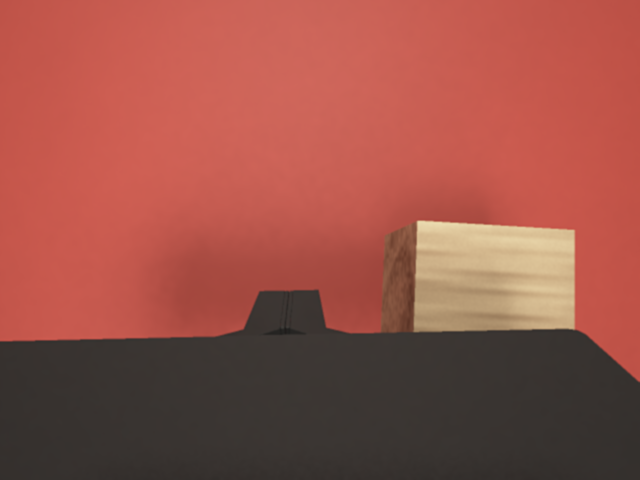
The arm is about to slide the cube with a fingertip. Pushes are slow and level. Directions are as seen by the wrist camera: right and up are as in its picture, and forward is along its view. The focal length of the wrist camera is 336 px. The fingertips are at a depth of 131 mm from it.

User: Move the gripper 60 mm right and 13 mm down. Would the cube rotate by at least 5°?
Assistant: Yes.

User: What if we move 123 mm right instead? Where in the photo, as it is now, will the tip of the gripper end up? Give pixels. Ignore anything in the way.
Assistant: (605, 303)

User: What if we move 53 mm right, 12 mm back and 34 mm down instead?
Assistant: (435, 406)

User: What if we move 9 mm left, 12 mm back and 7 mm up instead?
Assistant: (261, 291)
